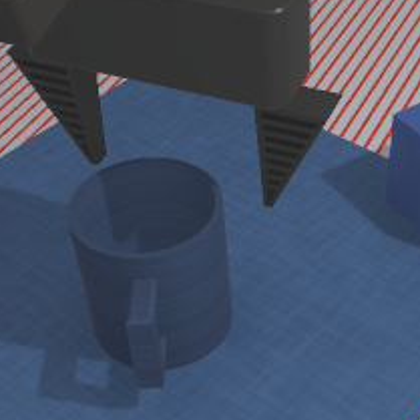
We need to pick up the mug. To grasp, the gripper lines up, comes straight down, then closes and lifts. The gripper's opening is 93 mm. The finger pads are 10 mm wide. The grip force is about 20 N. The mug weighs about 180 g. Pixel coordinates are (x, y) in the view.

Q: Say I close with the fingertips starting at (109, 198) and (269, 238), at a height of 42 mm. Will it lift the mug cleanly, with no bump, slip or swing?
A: No
